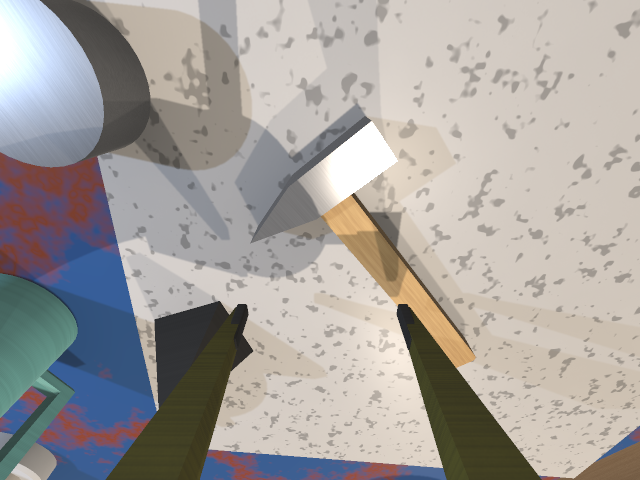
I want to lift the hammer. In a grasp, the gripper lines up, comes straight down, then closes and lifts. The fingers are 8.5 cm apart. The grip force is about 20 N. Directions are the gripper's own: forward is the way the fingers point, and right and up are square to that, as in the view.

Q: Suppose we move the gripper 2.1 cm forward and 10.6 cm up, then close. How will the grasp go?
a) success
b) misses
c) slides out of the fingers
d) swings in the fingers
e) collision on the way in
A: b

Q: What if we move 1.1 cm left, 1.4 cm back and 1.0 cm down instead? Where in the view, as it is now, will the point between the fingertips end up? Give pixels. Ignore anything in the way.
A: [302, 340]

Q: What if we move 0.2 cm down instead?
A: [322, 312]

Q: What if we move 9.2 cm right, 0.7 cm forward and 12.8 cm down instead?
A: [436, 422]
